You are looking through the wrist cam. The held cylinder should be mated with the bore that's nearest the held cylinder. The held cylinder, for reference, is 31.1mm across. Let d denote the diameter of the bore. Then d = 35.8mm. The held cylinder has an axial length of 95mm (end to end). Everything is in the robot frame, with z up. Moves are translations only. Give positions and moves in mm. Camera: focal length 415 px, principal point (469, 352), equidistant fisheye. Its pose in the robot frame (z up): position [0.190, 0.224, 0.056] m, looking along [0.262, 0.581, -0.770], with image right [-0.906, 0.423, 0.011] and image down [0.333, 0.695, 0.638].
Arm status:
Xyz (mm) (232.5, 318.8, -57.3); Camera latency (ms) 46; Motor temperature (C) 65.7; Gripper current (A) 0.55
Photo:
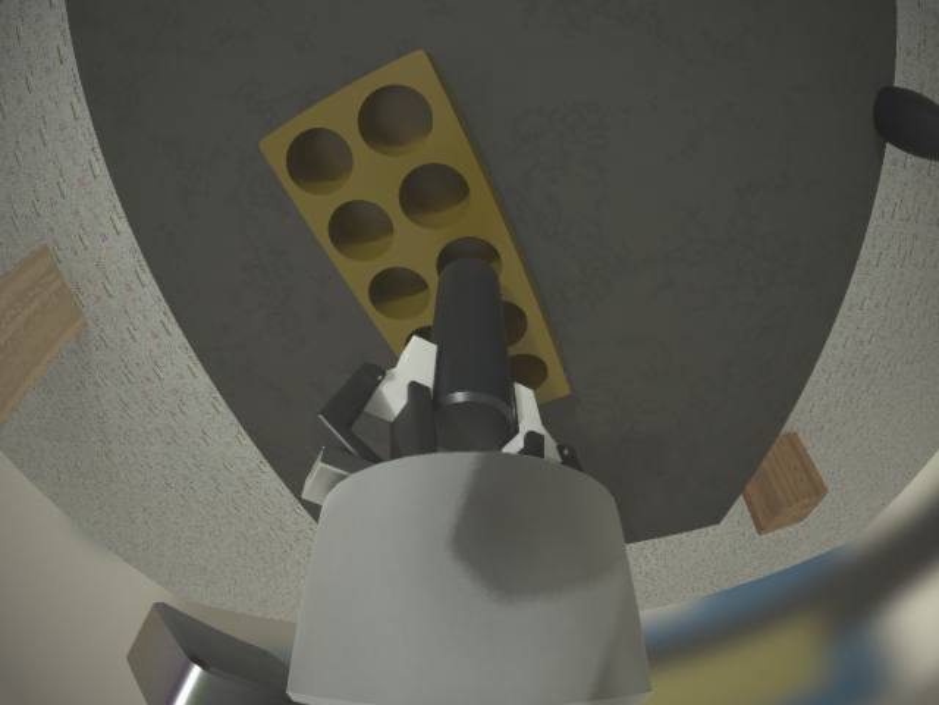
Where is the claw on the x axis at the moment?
232.5

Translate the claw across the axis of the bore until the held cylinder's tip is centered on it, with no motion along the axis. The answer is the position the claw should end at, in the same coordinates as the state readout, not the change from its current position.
(232.2, 318.9, -57.3)
